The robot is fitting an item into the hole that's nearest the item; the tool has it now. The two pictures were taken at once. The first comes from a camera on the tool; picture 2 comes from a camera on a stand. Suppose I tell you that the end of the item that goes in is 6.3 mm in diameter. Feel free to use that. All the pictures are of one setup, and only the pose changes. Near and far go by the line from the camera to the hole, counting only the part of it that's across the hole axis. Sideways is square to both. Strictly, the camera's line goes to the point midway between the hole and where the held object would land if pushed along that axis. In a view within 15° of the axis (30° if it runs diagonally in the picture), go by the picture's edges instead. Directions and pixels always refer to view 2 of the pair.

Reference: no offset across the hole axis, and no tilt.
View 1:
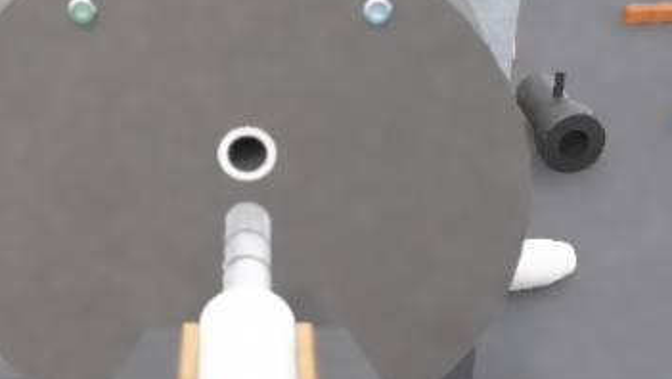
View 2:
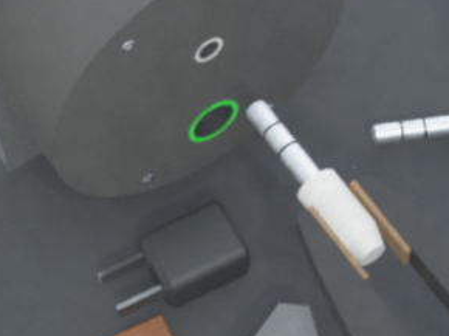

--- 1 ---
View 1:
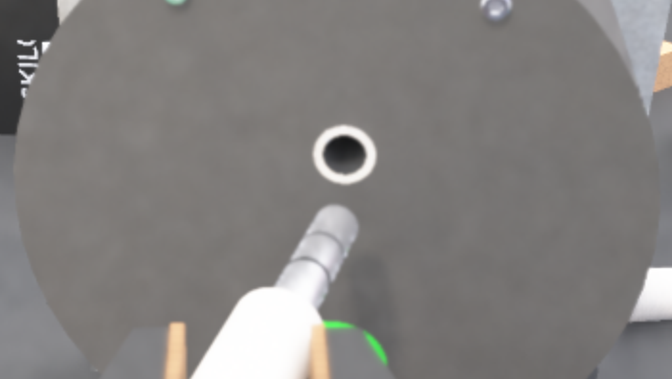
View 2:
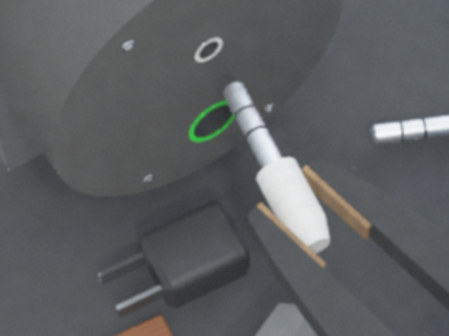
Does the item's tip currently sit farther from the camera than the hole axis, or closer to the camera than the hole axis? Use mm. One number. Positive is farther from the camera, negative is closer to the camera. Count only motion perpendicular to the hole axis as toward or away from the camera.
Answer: +5.4
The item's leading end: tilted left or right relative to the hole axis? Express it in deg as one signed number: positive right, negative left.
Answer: +9.1
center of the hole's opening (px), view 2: [208, 50]
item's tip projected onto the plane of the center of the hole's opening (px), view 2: [210, 60]
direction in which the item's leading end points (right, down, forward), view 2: [-0.40, -0.80, 0.45]
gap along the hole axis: 11.1 mm

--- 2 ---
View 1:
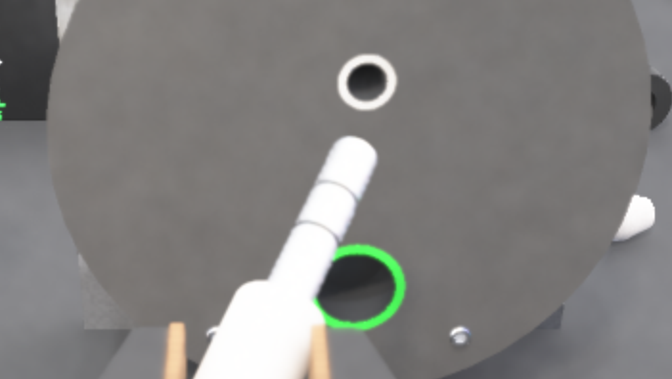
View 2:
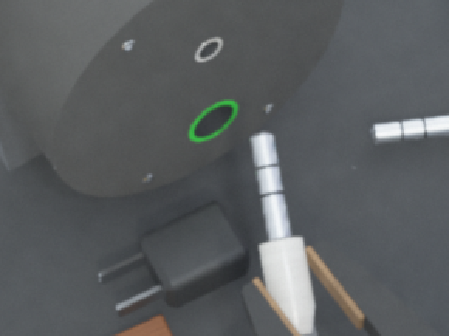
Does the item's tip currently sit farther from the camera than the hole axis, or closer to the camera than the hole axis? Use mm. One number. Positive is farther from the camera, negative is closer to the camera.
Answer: -4.0
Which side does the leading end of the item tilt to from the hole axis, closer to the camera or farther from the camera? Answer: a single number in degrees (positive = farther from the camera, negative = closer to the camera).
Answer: -14.4
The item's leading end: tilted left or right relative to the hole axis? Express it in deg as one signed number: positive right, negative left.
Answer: +27.6
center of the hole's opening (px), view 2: [208, 50]
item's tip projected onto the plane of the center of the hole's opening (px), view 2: [195, 51]
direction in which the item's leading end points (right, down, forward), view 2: [-0.17, -0.98, 0.14]
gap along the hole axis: 32.9 mm

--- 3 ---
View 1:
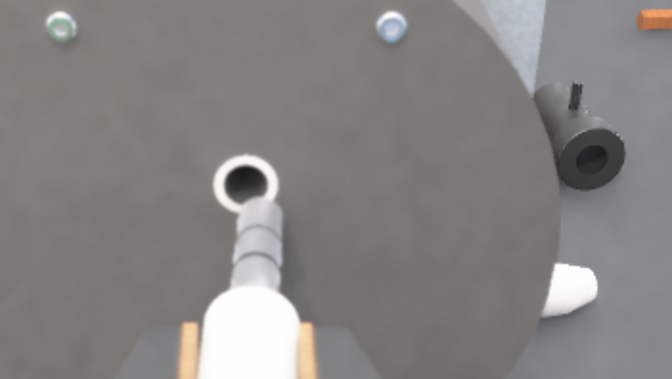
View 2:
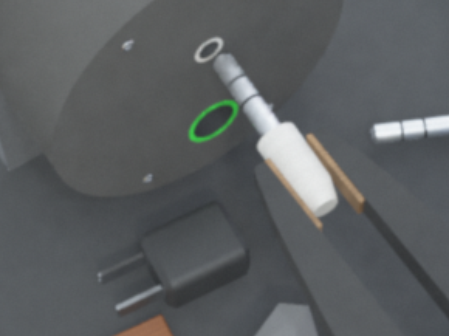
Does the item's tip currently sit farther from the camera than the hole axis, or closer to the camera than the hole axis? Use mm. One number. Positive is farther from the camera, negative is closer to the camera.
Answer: +3.8
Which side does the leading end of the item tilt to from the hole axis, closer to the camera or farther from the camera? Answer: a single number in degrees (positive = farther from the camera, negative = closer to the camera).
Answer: -0.5
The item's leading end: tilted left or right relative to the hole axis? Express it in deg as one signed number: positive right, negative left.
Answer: +3.1
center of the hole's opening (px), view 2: [208, 50]
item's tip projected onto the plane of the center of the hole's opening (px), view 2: [215, 52]
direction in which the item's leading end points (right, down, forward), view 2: [-0.50, -0.76, 0.41]
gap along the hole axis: 2.7 mm

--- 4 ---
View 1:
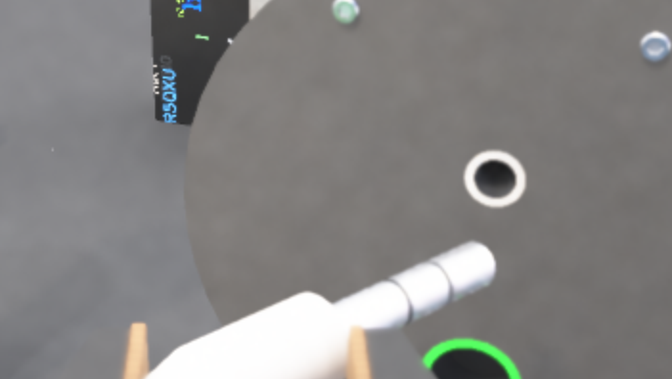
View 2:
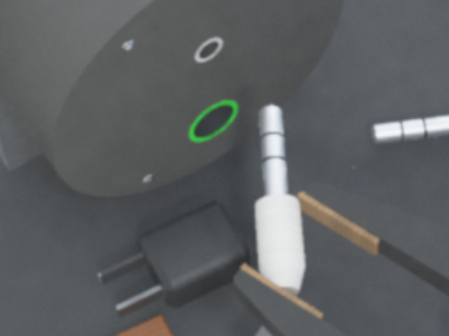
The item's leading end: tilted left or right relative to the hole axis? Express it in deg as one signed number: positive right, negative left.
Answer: +28.9
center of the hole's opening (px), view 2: [208, 50]
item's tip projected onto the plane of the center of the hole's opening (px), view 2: [218, 44]
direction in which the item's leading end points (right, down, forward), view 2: [-0.04, -0.88, 0.47]
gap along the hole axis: 26.2 mm

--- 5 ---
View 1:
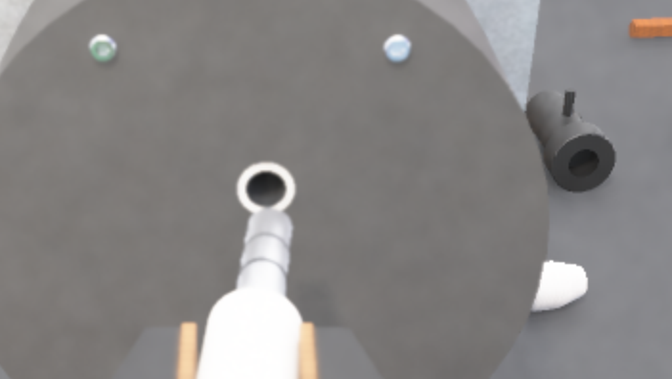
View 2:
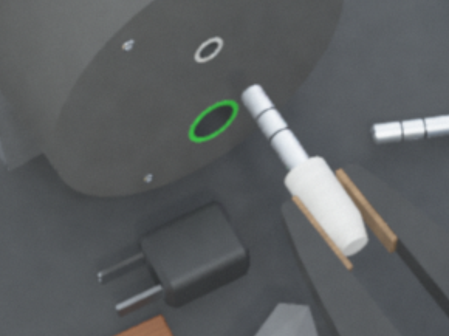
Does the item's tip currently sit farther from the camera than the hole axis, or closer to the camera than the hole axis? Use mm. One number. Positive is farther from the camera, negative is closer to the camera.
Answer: -4.0
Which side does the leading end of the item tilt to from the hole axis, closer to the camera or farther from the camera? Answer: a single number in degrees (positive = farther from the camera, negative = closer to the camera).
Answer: +2.6
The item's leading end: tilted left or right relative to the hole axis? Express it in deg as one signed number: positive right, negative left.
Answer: +4.0
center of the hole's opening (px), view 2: [208, 50]
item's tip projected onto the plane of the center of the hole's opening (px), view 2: [209, 40]
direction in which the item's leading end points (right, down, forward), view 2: [-0.47, -0.75, 0.46]
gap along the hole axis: 20.4 mm
